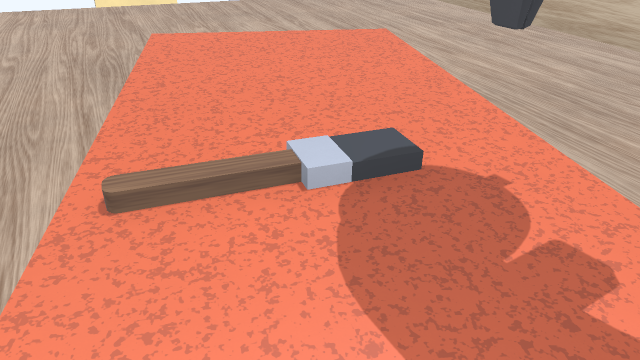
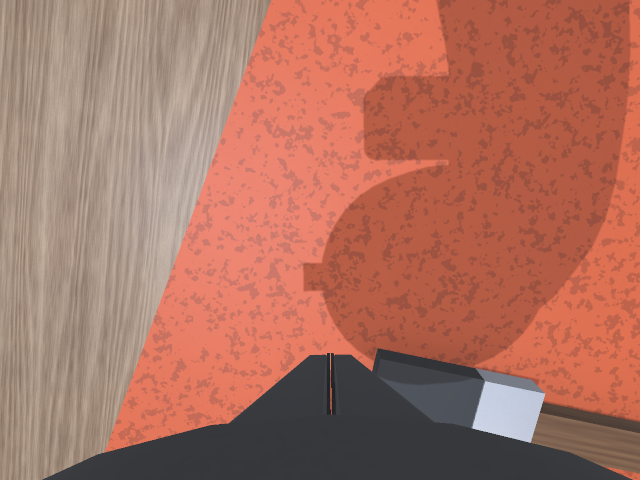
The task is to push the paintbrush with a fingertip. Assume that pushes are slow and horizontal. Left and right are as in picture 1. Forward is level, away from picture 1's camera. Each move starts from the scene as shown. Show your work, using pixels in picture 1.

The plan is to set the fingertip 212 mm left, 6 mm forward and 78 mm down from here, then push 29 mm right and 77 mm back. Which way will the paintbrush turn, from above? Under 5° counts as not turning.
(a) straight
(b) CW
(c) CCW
Center of mass: (293, 165)
Path: (108, 157) to (107, 238)
Looking along the push, its line passes 97 mm right of the center of mass.
Pushing on the right turns it counterclockwise.
Answer: c

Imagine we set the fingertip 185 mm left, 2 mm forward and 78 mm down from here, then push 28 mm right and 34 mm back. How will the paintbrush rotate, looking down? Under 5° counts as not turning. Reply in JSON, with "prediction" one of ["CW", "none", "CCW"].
Center of mass: (293, 165)
Path: (154, 161) to (188, 193)
Looking along the push, its line passes 60 mm right of the center of mass.
Pushing on the right turns it counterclockwise.
Answer: {"prediction": "CCW"}

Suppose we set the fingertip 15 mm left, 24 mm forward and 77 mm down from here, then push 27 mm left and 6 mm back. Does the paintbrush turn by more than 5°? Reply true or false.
Center of mass: (293, 165)
Path: (445, 147) to (403, 151)
Looking along the push, its line passes 3 mm right of the center of mass.
That leaves almost no lever to turn it.
Answer: false

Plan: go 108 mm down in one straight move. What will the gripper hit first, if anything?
Path of the gripper's tip: (510, 26) to (471, 212)
Height above the table: 84 mm to -24 mm
After 85 mm, a finger hits the table at (487, 184).
Answer: The table
